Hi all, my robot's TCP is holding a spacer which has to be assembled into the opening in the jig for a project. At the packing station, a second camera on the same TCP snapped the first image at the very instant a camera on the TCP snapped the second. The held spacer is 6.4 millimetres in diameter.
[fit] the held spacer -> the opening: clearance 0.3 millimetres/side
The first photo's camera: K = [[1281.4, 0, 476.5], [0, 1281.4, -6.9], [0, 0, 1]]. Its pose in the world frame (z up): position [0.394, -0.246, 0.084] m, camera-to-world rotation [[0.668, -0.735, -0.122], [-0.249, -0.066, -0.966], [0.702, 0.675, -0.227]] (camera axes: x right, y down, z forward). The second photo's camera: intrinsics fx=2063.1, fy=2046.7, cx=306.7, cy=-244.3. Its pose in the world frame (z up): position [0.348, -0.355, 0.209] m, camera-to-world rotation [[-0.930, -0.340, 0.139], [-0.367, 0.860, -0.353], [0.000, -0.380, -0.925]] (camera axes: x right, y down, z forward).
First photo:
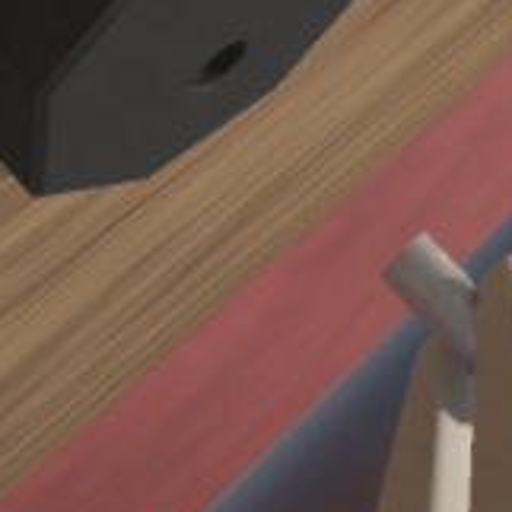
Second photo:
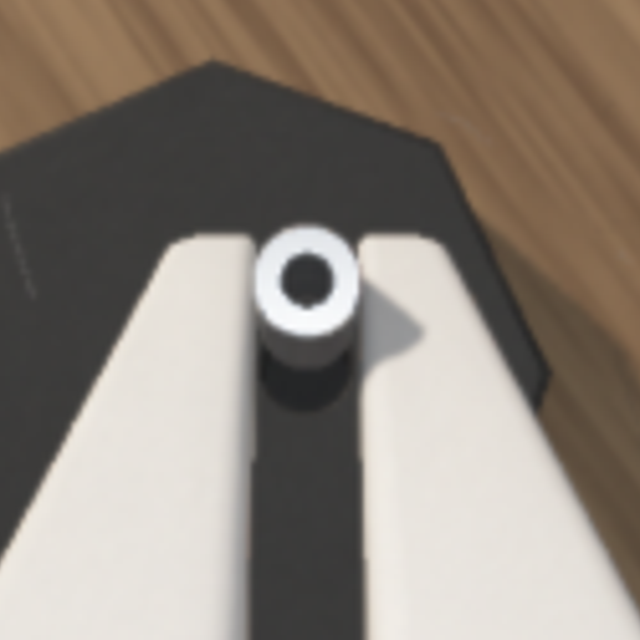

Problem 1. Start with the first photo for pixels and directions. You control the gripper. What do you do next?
It's lined up and straight, so slide it straight in.
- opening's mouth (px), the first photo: (221, 66)
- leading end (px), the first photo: (402, 254)
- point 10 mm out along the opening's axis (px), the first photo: (284, 132)
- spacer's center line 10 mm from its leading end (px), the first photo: (471, 327)
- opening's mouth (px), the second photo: (306, 365)
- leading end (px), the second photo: (307, 319)
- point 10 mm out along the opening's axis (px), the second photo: (306, 351)
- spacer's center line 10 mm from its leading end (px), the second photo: (307, 300)
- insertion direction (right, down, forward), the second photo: [0.00, 0.38, 0.93]
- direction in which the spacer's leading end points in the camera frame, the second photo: [0.00, 0.38, 0.93]
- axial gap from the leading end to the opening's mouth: 27.8 mm
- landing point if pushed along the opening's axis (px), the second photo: (307, 363)
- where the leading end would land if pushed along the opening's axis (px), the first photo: (222, 65)
